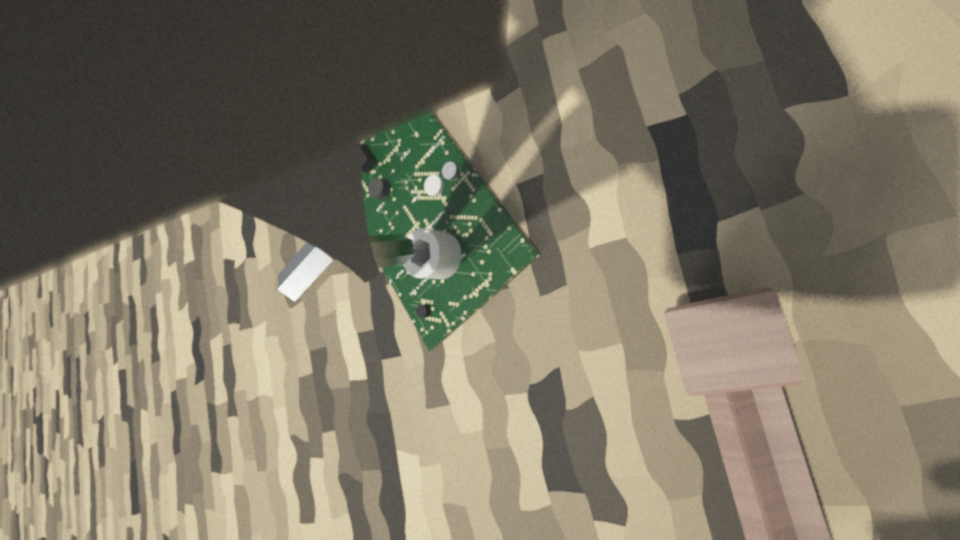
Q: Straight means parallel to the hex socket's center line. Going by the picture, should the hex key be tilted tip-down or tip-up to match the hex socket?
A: tip-down
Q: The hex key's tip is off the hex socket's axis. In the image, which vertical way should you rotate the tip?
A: Down
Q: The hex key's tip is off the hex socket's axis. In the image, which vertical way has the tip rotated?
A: Up
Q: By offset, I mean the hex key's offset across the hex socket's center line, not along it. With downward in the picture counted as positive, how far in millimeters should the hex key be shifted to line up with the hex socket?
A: +0.6 mm
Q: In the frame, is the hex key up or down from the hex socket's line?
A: It's up from the line in the frame.
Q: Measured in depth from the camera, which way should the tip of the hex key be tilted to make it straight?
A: Toward the camera
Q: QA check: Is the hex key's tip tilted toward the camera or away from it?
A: The tip is tilted 8° away from the camera.
